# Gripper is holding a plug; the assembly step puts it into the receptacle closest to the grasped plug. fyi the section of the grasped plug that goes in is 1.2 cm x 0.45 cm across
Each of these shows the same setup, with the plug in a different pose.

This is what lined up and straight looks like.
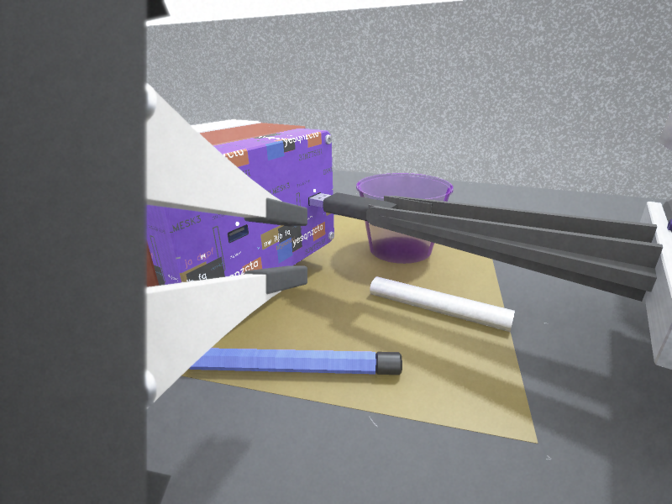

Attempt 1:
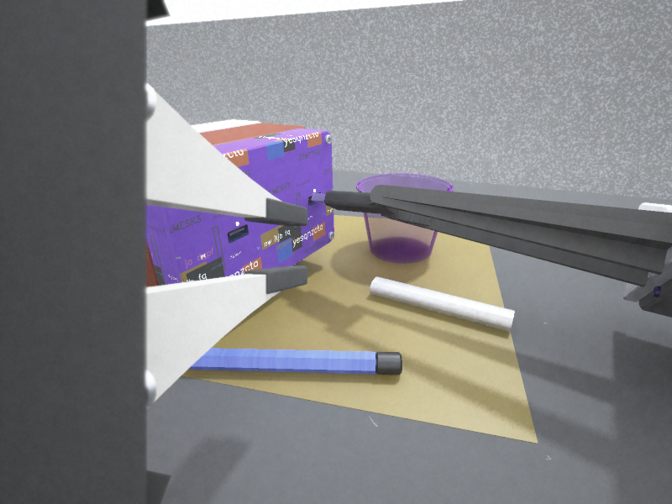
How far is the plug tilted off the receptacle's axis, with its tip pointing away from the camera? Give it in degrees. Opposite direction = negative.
4

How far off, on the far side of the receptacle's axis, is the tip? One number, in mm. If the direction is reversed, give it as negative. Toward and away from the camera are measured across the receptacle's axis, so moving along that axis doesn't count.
0

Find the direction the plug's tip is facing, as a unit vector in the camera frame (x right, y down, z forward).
[-0.82, -0.13, 0.56]

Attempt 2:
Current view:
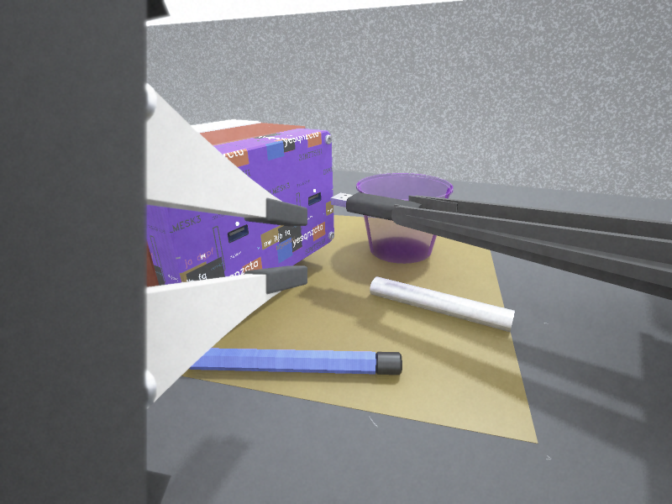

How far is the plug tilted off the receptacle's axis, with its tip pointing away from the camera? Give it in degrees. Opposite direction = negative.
-4

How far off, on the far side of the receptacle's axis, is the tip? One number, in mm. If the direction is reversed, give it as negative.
6

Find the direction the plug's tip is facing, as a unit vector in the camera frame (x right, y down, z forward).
[-0.87, -0.22, 0.44]

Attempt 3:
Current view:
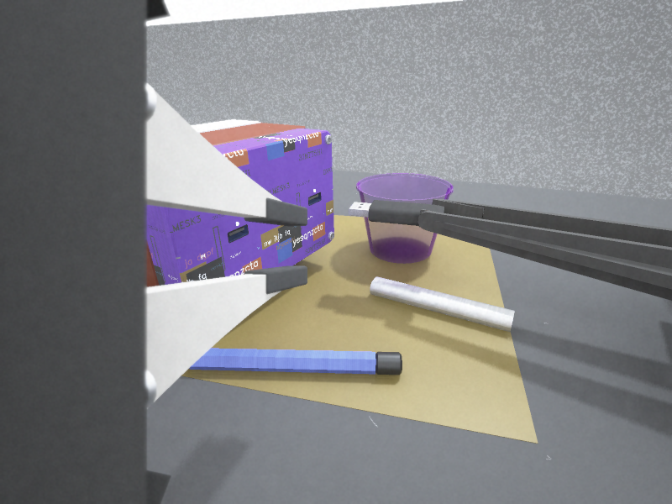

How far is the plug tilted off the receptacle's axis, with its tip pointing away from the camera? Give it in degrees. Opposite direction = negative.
-16

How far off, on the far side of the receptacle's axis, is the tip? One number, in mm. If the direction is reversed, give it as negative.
2

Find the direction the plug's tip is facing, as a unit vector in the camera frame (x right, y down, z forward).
[-0.96, -0.11, 0.24]

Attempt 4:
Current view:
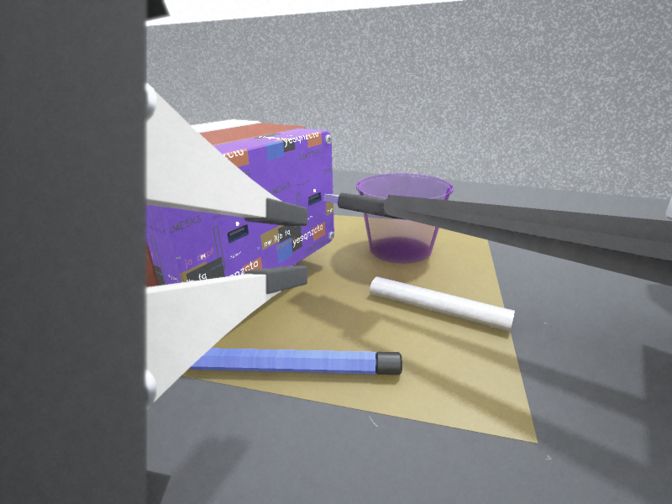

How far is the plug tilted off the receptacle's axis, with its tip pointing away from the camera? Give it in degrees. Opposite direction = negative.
2

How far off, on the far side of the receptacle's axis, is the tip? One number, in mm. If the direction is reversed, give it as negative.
-1

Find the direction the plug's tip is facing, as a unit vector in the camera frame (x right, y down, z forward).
[-0.82, -0.21, 0.53]

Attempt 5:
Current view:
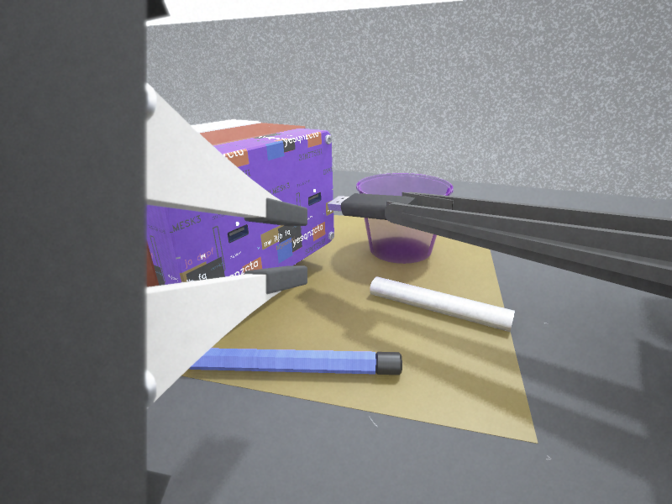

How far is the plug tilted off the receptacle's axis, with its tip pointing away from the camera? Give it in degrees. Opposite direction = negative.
7

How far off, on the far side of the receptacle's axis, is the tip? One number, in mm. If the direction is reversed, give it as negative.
4

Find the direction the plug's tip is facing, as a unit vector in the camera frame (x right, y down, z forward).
[-0.79, -0.13, 0.60]

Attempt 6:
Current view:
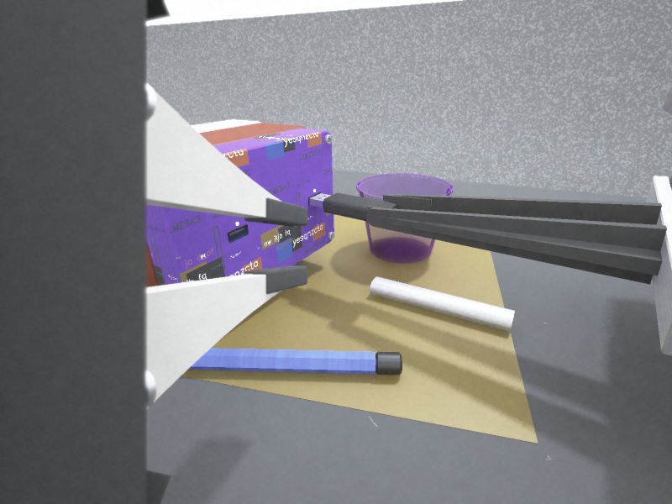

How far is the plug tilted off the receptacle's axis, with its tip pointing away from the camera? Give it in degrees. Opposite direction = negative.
0

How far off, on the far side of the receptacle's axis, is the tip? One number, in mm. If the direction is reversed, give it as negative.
0

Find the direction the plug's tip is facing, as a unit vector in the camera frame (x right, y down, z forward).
[-0.84, -0.22, 0.50]

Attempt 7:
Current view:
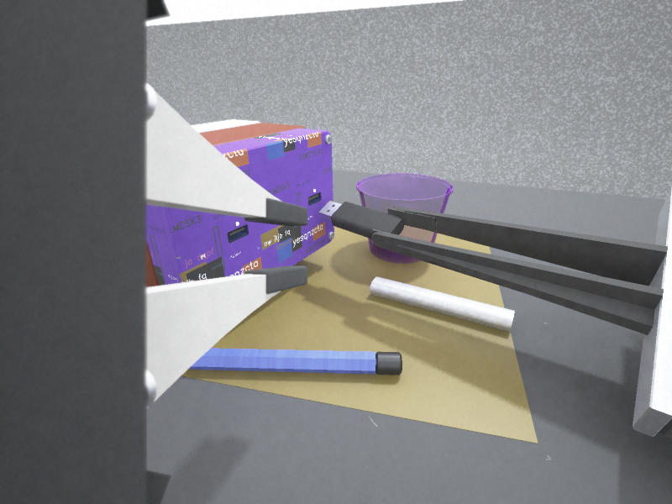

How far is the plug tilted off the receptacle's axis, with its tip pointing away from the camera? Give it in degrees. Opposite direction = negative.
4

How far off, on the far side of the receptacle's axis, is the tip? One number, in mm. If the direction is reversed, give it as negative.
7

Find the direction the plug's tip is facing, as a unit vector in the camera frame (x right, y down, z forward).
[-0.78, -0.29, 0.55]
